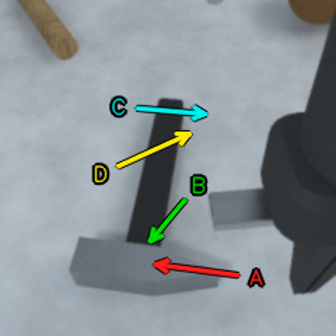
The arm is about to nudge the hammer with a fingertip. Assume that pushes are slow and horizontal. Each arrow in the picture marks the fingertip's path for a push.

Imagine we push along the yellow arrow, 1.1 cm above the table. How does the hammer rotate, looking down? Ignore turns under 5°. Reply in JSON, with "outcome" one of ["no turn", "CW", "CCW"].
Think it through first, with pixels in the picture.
The push goes from (118, 166) to (188, 134).
In the picture, it goes mostly right.
The center of mass is at (135, 258).
The push's line passes above the center of mass.
Pushing right, above the center of mass, turns it clockwise.
Answer: {"outcome": "CW"}
